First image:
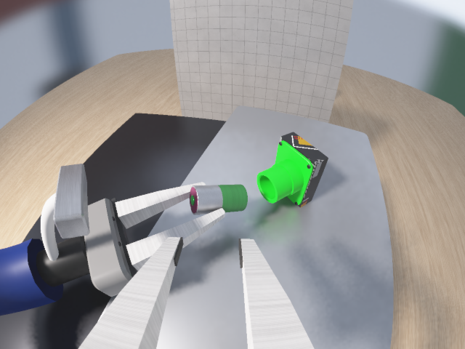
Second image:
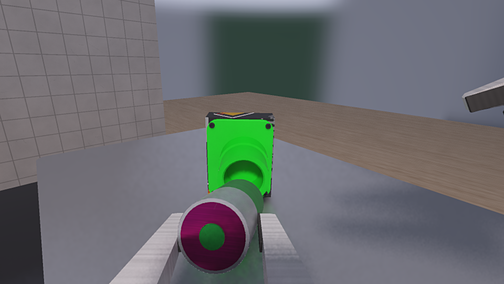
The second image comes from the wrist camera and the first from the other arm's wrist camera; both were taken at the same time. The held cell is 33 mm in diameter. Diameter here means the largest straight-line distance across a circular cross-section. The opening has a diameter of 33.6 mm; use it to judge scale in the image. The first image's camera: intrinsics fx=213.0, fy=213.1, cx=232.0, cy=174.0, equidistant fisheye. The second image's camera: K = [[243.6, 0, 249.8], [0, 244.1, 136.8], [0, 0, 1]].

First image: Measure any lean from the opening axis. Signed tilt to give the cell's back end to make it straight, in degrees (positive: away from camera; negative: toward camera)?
+10°
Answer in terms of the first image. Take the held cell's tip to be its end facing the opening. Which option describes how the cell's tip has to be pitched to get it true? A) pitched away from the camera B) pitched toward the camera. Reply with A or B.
B
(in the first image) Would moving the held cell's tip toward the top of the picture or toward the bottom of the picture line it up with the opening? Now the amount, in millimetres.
3.2 mm down
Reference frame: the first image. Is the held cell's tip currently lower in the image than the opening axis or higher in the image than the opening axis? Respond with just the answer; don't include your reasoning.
Higher
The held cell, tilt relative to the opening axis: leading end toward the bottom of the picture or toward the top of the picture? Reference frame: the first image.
Down
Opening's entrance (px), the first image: (266, 187)
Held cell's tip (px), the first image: (241, 197)
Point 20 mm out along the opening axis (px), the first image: (254, 194)
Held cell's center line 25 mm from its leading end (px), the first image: (222, 198)
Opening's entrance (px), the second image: (243, 179)
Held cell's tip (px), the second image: (239, 203)
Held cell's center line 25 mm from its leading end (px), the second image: (231, 213)
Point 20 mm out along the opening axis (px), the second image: (243, 192)
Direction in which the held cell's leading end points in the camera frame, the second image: [0.15, 0.03, 0.99]
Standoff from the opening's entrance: 38.6 mm
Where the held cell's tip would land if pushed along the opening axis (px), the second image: (240, 177)
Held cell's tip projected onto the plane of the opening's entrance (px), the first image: (265, 185)
